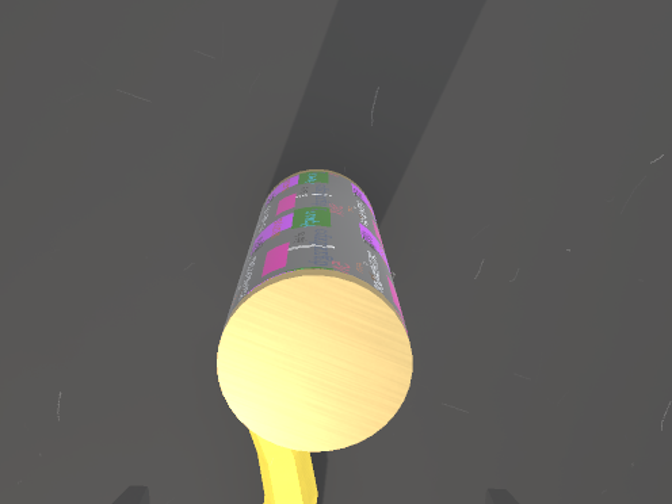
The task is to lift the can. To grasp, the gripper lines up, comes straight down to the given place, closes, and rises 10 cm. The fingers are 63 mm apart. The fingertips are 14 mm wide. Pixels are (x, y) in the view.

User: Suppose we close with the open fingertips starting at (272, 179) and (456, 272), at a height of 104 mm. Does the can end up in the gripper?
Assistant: No.
